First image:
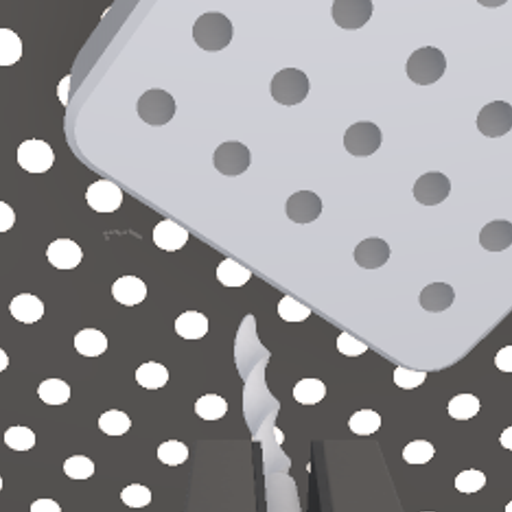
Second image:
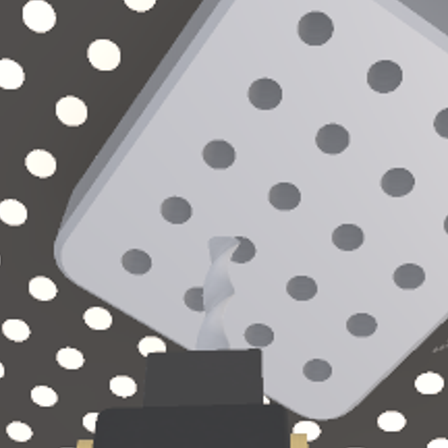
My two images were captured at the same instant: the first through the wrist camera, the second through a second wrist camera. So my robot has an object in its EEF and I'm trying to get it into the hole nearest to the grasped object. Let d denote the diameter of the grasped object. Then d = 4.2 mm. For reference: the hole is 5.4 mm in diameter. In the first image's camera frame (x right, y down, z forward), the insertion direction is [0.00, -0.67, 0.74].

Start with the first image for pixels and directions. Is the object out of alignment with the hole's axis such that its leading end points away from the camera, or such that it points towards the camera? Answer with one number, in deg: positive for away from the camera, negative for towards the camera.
2
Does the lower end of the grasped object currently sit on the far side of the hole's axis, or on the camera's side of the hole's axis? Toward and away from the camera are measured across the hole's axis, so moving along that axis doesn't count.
far side
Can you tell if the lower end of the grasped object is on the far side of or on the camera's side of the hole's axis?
far side
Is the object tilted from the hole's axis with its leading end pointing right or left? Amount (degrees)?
left, 4°
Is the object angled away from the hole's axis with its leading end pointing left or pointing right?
left
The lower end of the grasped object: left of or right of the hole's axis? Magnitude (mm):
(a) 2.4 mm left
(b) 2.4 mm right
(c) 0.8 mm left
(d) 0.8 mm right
d
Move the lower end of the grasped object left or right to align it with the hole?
left
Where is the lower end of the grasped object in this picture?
(247, 328)
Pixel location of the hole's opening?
(231, 158)
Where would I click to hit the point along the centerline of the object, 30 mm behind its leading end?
(274, 480)
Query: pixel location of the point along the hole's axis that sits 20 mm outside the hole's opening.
(235, 230)
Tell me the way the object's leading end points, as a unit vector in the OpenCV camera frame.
[-0.06, -0.65, 0.76]
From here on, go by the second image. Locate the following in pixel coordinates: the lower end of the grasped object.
(224, 241)
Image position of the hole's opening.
(265, 94)
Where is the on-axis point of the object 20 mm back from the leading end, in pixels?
(213, 339)
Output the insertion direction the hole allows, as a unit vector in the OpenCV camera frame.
[0.14, -0.70, 0.70]
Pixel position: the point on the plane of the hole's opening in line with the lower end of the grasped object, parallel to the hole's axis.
(250, 100)
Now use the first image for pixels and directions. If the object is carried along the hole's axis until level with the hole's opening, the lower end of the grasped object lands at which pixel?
(238, 173)
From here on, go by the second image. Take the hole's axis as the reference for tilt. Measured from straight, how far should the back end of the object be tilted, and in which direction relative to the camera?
3°, toward the camera
